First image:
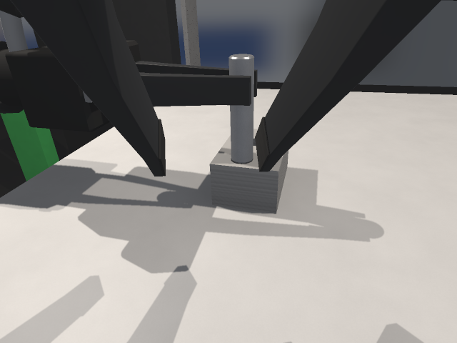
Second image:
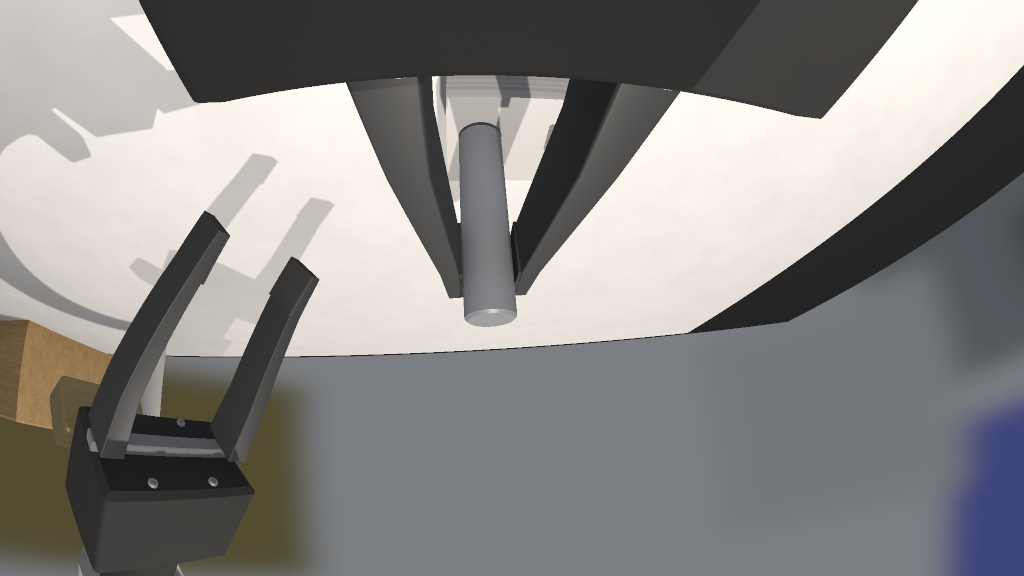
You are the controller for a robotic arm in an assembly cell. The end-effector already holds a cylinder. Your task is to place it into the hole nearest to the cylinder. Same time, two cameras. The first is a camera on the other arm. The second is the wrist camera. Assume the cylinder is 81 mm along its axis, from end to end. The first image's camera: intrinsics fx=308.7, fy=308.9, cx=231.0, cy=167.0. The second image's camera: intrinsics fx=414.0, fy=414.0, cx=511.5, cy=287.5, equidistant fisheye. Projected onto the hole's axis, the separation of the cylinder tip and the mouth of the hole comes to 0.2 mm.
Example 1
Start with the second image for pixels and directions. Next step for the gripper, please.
It's lined up and straight, so guide it straight in.
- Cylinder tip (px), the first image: (242, 158)
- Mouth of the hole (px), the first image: (241, 159)
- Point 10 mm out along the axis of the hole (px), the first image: (241, 148)
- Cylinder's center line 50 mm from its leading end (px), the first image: (241, 99)
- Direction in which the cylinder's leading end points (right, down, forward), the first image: [0.02, 0.88, 0.47]
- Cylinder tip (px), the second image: (479, 137)
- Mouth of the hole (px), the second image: (479, 136)
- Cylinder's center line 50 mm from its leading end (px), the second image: (485, 239)
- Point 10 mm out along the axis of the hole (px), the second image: (480, 154)
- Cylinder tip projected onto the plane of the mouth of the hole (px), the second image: (479, 137)
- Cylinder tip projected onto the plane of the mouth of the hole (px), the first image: (242, 159)
